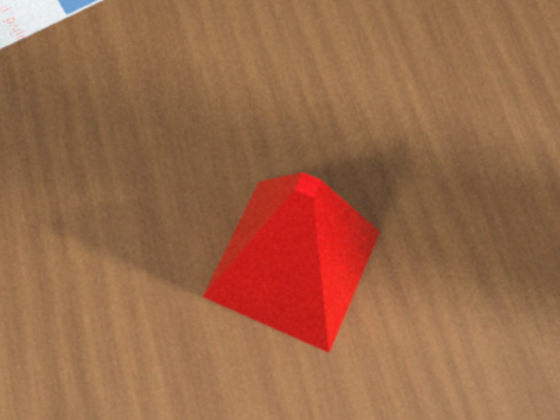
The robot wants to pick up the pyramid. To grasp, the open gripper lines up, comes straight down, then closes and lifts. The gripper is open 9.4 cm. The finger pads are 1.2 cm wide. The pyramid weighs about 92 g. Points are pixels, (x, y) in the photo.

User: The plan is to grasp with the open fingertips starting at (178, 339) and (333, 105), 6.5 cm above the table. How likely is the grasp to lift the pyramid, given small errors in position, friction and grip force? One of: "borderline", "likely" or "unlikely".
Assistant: borderline
